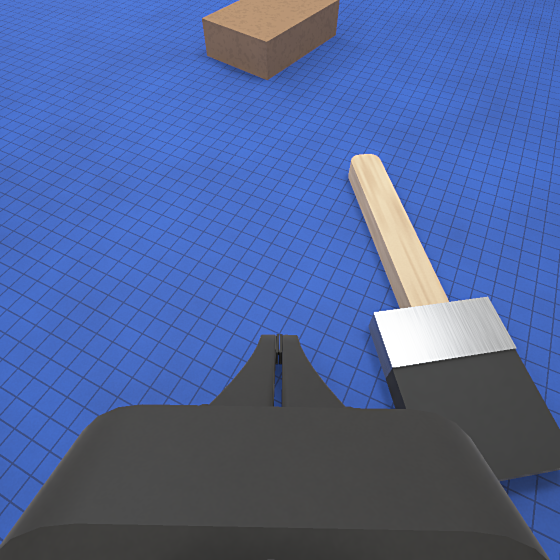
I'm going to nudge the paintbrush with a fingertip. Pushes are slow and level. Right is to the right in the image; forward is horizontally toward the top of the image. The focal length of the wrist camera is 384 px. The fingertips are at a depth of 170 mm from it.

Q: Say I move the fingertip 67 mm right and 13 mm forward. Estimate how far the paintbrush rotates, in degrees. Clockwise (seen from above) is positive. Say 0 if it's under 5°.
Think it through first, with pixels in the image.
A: The push goes from (279, 339) to (424, 315).
In the image, it goes mostly right.
The center of mass is at (428, 315).
The push's line passes through the center of mass.
Pushing right, through the center of mass, slides it with almost no turn.
Answer: 0
